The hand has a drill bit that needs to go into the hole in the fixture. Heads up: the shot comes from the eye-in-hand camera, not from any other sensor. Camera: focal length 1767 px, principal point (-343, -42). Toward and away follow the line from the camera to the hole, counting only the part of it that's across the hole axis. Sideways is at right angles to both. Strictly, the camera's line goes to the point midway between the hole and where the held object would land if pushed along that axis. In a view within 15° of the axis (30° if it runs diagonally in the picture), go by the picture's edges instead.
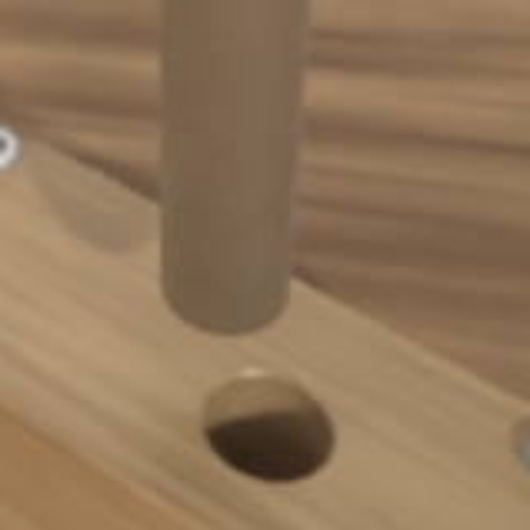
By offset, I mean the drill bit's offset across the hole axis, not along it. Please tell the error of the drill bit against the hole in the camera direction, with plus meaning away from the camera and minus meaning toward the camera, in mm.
+4.6 mm
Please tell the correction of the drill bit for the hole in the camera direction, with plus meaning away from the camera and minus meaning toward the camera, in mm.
-4.6 mm
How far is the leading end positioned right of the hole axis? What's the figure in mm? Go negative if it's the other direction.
-6.1
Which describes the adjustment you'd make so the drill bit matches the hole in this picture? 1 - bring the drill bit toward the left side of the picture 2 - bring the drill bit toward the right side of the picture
2
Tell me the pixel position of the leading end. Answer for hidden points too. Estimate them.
(224, 294)
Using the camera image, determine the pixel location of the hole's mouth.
(267, 425)
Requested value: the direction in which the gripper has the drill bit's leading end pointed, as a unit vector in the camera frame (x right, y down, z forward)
[0.18, 0.76, 0.63]
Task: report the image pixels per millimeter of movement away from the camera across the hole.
8.5
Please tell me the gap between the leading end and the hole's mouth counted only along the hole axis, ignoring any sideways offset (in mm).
12.3 mm
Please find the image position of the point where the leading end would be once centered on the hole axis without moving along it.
(284, 348)
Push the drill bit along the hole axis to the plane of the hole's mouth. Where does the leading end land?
(210, 371)
